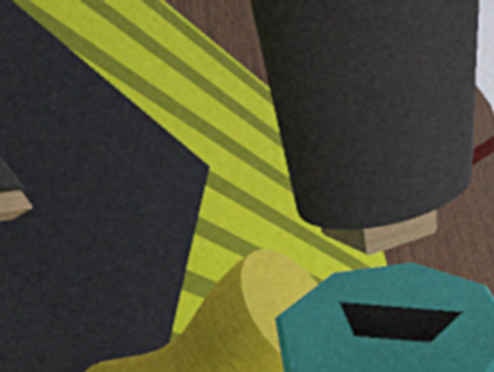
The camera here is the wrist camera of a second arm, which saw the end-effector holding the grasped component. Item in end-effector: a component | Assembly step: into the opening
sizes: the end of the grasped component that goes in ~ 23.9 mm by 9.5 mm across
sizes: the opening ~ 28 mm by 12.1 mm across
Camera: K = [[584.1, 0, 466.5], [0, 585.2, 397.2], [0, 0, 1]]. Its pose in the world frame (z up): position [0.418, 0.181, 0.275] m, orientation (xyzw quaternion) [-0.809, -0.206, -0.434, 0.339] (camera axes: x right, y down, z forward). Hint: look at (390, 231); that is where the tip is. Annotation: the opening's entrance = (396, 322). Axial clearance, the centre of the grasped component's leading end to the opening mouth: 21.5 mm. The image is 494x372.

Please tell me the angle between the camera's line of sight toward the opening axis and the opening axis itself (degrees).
54
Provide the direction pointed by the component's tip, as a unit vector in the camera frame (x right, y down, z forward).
[-0.04, 0.62, 0.79]
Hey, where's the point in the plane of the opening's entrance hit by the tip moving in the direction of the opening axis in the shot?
(394, 323)
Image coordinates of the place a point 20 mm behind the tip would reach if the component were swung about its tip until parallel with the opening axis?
(386, 120)
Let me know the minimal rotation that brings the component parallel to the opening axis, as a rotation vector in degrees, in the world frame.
[-5, 0, -7]
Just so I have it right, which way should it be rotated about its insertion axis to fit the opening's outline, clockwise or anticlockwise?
Clockwise
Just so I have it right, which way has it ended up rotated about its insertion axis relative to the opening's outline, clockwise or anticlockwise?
Anticlockwise
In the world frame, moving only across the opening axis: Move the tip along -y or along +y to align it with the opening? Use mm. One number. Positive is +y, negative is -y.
0.2
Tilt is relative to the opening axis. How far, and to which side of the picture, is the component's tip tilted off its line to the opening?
2° to the right
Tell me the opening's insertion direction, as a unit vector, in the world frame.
[0.81, 0.00, -0.58]
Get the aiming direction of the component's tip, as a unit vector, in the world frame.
[0.81, 0.15, -0.57]
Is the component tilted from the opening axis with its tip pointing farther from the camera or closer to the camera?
Farther
